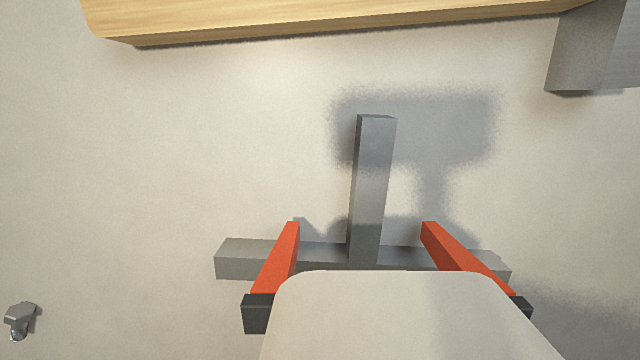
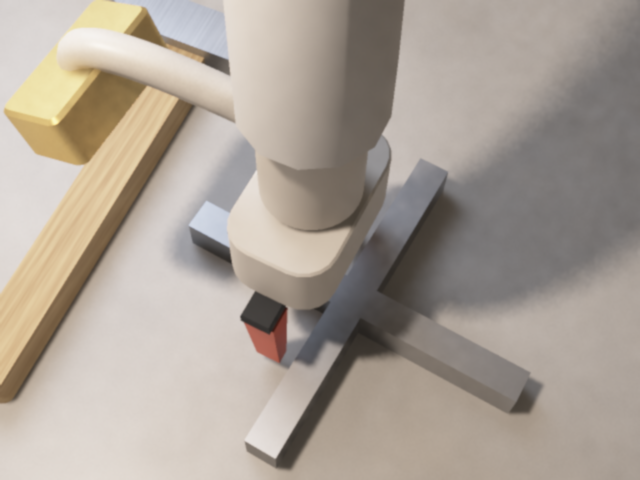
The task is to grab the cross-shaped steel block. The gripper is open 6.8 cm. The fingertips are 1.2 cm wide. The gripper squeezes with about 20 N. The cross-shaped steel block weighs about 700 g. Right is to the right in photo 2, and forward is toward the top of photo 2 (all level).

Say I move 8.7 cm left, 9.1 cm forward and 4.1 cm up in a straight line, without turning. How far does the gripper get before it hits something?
All the way
